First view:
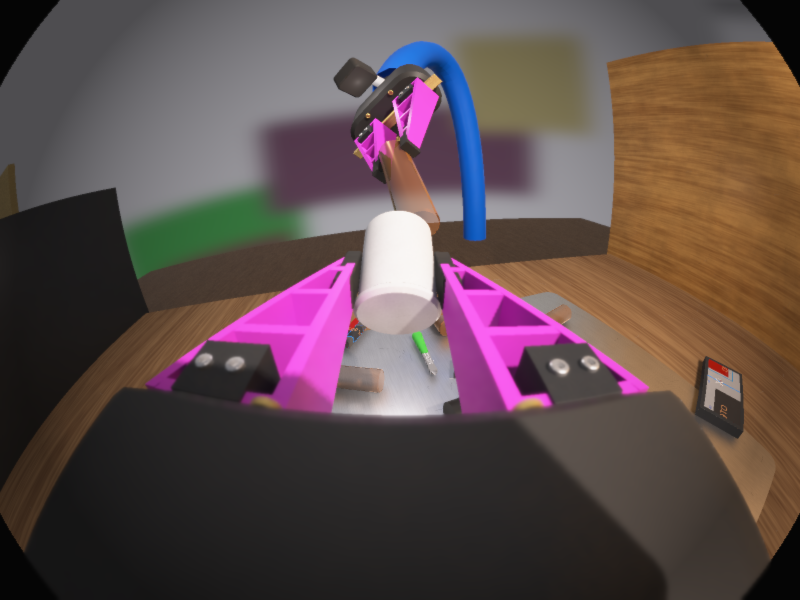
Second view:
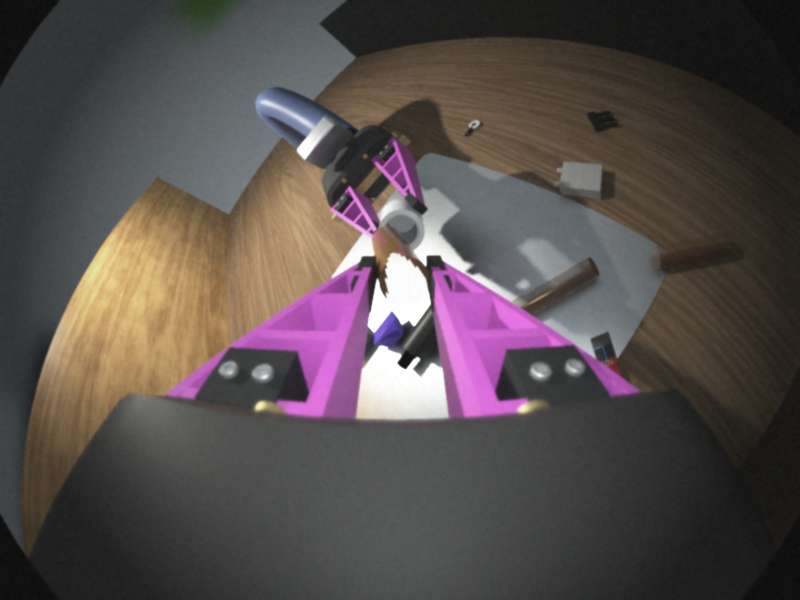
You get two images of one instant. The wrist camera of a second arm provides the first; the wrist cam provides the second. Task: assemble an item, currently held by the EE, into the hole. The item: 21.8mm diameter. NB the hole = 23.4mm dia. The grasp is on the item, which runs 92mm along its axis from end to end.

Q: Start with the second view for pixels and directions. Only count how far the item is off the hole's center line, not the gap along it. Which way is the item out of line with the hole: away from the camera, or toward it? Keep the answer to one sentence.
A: It is out of line away from the camera.
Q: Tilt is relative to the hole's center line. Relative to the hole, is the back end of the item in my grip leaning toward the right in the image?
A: Yes
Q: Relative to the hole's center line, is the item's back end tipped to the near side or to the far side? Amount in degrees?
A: near side, 7°
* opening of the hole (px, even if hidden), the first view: [398, 236]
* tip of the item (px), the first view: [420, 226]
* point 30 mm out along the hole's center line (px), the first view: [398, 202]
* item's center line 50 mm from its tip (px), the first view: [402, 178]
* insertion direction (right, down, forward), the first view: [0.00, 0.83, -0.56]
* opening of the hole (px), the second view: [401, 232]
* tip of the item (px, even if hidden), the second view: [386, 240]
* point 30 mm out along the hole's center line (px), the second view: [401, 244]
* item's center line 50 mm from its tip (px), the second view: [393, 257]
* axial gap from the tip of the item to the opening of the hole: 3.2 mm
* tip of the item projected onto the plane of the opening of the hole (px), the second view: [386, 239]
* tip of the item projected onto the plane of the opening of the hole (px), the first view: [420, 230]
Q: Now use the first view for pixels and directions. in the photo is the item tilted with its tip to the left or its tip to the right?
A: right
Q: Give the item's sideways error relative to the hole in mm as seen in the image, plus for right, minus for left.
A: +11.7 mm
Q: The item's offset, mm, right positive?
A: 11.7 mm
